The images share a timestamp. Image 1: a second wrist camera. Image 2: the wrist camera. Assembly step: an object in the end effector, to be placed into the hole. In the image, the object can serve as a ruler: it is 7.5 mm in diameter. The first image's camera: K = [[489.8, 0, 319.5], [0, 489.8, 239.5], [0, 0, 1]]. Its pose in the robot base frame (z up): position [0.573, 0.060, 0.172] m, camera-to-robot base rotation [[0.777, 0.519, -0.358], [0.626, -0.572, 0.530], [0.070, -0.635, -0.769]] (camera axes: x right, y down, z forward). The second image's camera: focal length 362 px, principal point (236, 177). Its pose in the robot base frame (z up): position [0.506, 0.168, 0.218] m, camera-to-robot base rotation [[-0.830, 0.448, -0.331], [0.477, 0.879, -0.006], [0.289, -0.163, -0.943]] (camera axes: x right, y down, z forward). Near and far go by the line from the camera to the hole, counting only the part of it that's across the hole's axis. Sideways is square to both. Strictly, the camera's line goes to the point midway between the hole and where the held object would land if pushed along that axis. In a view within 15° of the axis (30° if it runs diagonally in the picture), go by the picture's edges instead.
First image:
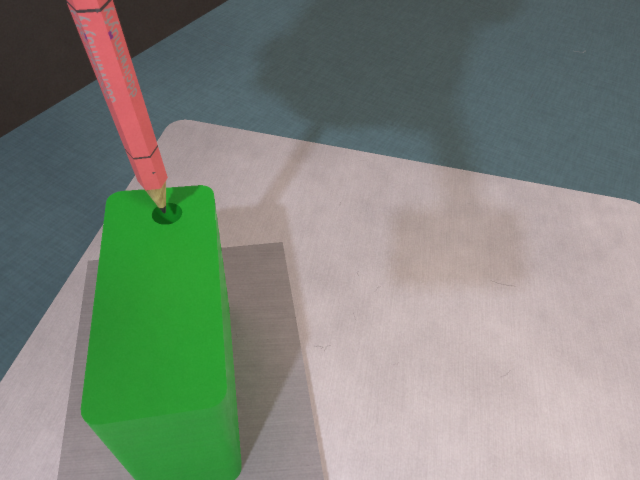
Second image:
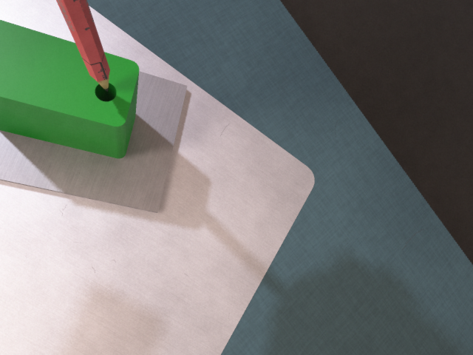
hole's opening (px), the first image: (167, 213)
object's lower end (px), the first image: (164, 212)
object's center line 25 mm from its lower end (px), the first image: (143, 152)
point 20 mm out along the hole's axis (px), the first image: (153, 159)
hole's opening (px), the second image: (105, 91)
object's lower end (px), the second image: (107, 90)
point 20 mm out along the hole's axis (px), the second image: (102, 70)
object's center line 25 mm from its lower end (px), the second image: (94, 57)
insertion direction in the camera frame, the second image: [-0.29, 0.16, 0.94]
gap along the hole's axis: 0.2 mm
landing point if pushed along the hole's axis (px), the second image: (107, 90)
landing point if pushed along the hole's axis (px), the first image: (164, 212)
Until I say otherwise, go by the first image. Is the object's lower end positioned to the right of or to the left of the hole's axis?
left
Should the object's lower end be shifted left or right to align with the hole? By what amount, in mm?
right, 0.6 mm
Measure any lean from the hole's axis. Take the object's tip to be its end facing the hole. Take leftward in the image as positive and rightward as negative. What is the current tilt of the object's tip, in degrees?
-3°
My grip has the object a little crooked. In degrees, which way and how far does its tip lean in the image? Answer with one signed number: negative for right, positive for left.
-3°
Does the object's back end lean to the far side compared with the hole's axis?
no
